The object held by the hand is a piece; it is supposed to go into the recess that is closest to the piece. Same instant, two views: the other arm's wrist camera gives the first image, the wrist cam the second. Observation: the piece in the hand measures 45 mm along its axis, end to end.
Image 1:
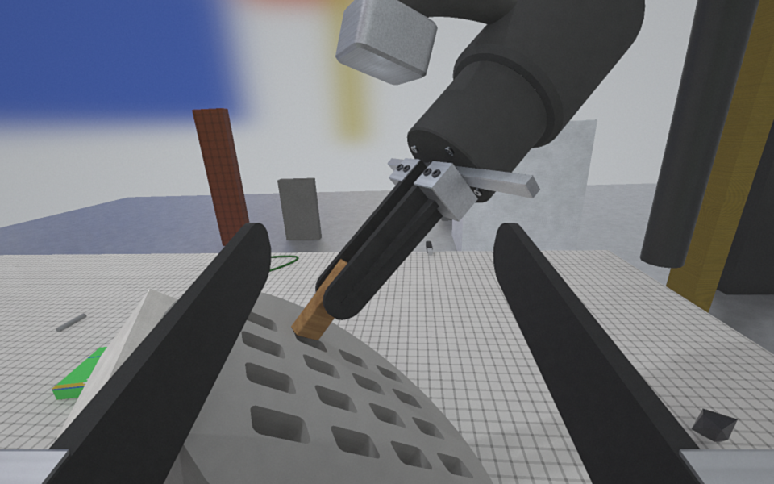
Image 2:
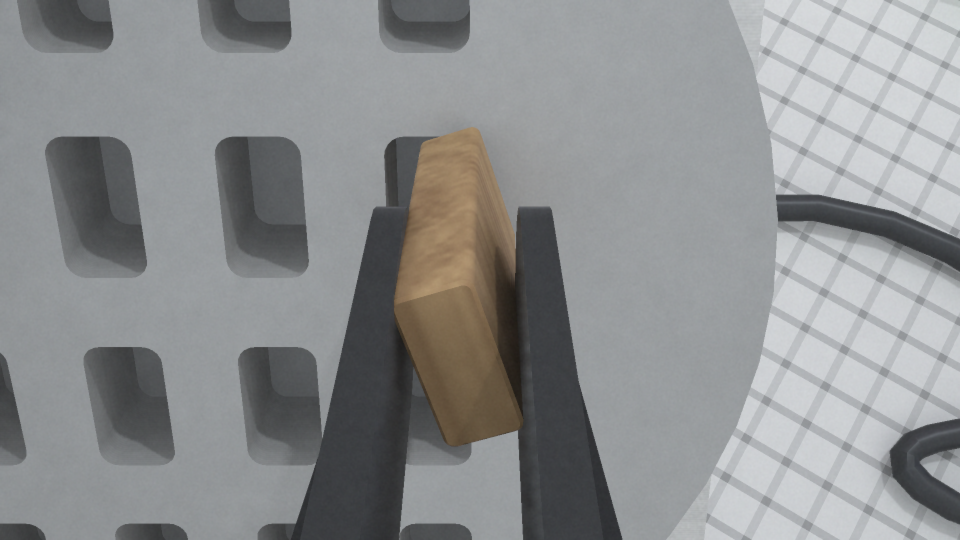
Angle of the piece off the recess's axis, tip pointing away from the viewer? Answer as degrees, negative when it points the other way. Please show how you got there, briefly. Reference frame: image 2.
If it were straight, the piece would be seen about 21° from end-on
It's seen about 22° from end-on
Its rear end leans 22 - 21 = 1° away from the viewer, so its tip points toward the viewer
=> -1
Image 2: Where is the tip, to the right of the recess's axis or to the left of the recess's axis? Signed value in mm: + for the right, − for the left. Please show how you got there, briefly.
Tip at (468, 192), recess at (428, 209)
Gap along the axis ≈ 0.3 mm
Pushed straight in, it lands at (468, 191)
Its miss has a component of 38.8 px to the right
Scale that way ≈ 7.5 px/mm
Offset = 38.8 / 7.5 = 5.2 mm
=> 5.2
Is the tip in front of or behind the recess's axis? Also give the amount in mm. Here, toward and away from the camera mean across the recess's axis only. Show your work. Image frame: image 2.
Image 2: tip at (468, 192), recess at (428, 209)
Image 1: tip at (304, 333), recess at (310, 341)
Let g be the gap along the axis, d the offset away from image 2's camera, and s the offset to the right in image 2
s ≈ 5.2 mm
In image 2 it looks -2.9 mm out along the axis: 0.37 g + 0.93 d - 0.05 s = -2.9
In image 1 it looks 1.4 mm out along the axis: 0.94 g + 0.15 d + 0.3 s = 1.4
Solving: g = 0.3 mm, d = -3.0 mm
=> 3.0 mm in front
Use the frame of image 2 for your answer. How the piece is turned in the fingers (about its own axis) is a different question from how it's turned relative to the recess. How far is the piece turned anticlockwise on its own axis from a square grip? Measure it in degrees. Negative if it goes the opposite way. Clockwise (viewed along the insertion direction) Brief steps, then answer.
Across its tip, its midline runs from (439, 200) to (497, 183)
Square in the fingers, that would run from (438, 192) to (499, 192)
So it's rolled about 18° anticlockwise
=> 18
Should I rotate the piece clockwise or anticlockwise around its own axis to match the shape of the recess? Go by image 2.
Clockwise
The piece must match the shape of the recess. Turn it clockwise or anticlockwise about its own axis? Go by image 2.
Clockwise
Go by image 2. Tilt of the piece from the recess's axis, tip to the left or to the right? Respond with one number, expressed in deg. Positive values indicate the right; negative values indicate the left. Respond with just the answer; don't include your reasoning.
1
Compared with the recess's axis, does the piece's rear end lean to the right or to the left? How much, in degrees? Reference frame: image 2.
1° left
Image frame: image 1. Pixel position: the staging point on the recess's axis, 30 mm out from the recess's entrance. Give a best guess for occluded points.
(342, 295)
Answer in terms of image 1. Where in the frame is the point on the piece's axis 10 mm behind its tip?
(315, 319)
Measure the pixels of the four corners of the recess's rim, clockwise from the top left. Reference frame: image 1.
(292, 329), (322, 342), (328, 353), (297, 340)
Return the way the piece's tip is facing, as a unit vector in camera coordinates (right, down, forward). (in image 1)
[-0.59, 0.81, -0.03]
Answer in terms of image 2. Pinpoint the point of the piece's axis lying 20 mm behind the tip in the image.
(465, 255)
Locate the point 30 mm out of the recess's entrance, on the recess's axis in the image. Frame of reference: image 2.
(415, 311)
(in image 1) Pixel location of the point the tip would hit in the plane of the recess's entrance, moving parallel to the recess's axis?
(304, 334)
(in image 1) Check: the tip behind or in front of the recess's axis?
Behind
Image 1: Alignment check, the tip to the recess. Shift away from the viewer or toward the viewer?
Toward
